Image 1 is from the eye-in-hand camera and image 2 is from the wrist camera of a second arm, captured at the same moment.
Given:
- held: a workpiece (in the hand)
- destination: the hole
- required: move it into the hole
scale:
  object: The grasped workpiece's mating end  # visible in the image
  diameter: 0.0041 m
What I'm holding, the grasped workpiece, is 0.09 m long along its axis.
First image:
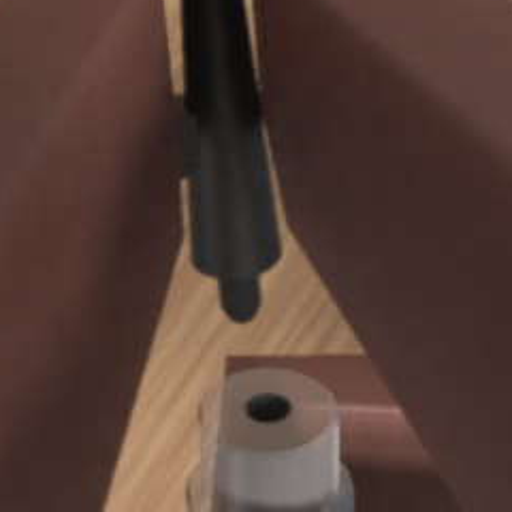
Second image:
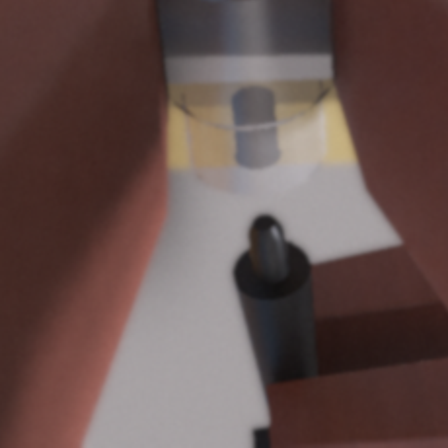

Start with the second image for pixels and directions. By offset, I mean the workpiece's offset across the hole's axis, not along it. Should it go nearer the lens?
Yes

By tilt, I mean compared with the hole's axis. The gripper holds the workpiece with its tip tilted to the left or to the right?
The tip is tilted to the left.

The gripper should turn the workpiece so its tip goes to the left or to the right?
So the tip goes to the right.

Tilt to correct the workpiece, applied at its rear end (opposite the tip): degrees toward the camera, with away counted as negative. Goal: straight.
3°

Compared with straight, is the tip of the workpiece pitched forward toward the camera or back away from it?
The tip is pitched forward toward the camera.

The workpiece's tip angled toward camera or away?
toward
